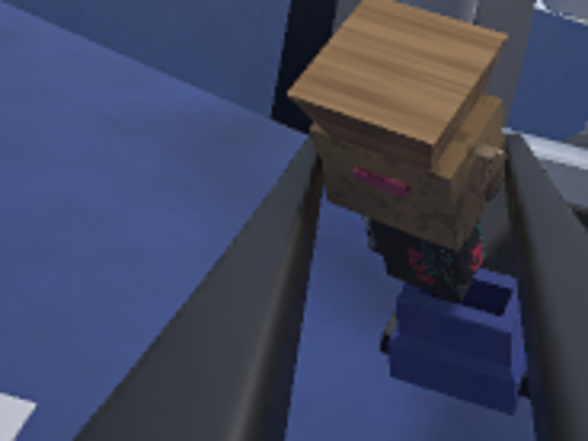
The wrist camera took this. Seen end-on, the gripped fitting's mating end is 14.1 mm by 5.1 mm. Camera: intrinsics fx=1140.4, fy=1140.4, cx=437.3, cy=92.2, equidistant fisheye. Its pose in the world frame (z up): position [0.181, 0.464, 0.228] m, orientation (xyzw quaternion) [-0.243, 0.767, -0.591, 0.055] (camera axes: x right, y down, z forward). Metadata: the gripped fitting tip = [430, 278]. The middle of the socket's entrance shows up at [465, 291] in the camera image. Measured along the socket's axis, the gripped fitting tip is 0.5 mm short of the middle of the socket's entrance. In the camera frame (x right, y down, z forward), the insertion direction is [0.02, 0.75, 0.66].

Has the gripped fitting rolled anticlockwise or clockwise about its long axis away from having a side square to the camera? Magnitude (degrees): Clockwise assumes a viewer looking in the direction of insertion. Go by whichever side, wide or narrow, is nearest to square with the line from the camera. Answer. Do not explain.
clockwise, 35 degrees

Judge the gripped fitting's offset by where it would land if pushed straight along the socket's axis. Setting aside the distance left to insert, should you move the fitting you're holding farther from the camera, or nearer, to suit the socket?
Nearer

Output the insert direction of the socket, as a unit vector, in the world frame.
[0.00, -0.45, -0.89]

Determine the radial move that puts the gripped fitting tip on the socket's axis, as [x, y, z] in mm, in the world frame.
[-6.4, -0.7, 0.4]

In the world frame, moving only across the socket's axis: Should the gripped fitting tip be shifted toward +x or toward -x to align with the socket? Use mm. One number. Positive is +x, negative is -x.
-6.4

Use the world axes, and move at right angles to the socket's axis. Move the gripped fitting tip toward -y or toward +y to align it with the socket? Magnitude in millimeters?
-y, 0.7 mm

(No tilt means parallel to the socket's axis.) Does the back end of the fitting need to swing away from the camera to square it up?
Yes

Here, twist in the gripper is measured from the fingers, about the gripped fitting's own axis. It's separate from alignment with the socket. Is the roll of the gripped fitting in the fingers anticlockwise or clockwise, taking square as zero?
clockwise

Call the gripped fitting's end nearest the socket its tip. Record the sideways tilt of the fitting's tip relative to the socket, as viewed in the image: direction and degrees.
Right, 4°

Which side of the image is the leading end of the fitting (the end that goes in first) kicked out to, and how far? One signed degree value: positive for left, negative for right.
-4°

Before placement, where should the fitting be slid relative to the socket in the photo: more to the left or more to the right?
It should be slid more to the right.

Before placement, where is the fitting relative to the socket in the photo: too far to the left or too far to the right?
It's too far to the left.

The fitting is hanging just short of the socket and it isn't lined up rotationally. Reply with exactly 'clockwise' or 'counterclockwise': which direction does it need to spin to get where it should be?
counterclockwise

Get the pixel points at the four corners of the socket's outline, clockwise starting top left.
[431, 265], [514, 289], [501, 317], [417, 292]

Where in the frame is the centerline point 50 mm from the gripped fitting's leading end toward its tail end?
[399, 71]

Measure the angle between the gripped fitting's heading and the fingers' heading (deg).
67 degrees

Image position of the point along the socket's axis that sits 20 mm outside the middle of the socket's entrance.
[465, 211]

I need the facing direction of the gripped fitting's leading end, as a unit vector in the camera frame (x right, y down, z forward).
[0.08, 0.69, 0.72]

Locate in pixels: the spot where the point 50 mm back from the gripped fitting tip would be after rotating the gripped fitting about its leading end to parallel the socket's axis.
[422, 50]

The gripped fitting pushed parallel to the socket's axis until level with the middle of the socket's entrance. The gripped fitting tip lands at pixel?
[430, 280]

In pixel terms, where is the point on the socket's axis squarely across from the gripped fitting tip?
[465, 289]

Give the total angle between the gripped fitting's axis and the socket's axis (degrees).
6 degrees
